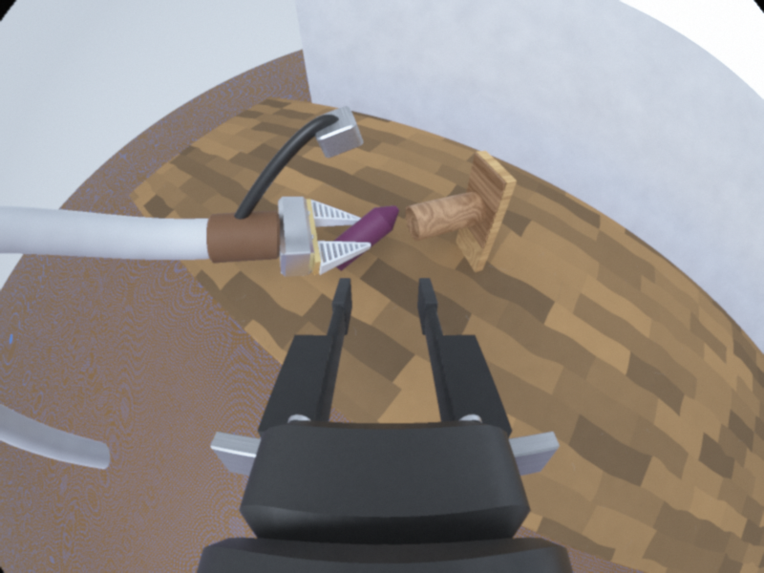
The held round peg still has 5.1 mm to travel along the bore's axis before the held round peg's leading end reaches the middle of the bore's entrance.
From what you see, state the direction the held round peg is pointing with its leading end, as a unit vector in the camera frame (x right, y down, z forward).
[0.78, -0.61, -0.12]

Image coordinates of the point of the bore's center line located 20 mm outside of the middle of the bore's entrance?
(394, 228)

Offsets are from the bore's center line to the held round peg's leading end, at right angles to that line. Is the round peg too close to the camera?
No.

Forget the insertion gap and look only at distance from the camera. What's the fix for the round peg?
Move it toward the camera.

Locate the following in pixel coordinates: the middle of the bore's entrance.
(412, 223)

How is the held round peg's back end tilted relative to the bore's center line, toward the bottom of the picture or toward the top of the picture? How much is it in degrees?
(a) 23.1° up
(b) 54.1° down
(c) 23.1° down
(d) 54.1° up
c

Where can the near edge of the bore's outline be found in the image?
(417, 222)

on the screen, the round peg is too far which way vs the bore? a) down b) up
b

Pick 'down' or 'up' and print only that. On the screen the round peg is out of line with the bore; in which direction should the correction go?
down

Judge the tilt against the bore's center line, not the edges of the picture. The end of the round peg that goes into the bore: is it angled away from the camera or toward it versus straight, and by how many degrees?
Toward the camera, 10.8°

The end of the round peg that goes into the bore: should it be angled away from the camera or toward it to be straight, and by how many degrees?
Away from the camera, 10.8°

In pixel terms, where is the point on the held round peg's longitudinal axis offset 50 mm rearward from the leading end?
(361, 236)

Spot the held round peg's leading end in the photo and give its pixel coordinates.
(397, 208)

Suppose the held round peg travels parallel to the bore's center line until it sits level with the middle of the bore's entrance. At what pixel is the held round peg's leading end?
(401, 206)
